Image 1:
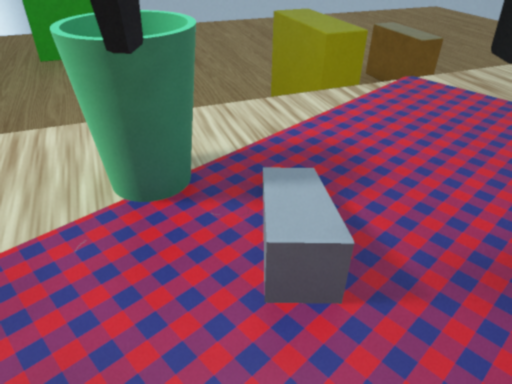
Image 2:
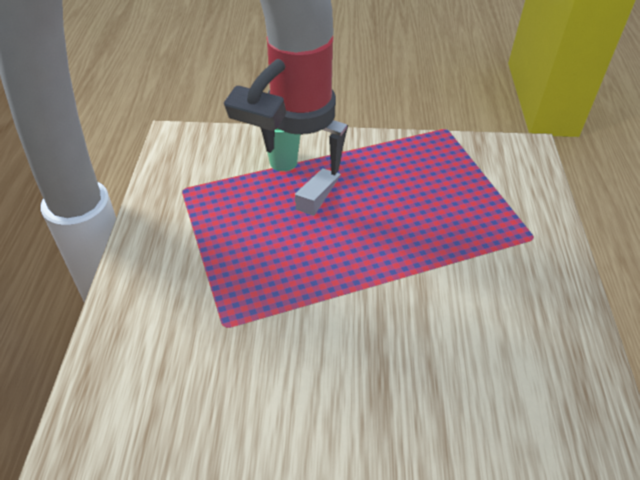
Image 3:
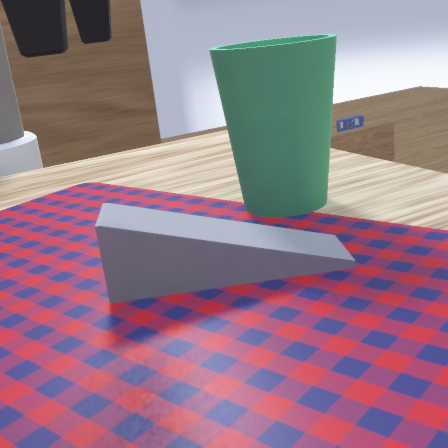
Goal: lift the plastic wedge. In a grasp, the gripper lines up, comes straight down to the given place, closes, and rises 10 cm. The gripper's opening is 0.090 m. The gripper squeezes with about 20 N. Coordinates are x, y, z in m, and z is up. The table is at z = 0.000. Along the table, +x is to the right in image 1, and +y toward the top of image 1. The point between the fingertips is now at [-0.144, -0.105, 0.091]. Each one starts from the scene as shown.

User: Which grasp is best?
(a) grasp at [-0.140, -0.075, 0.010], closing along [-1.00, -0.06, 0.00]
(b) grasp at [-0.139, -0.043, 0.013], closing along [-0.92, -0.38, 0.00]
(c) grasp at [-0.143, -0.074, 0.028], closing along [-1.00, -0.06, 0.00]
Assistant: (a)
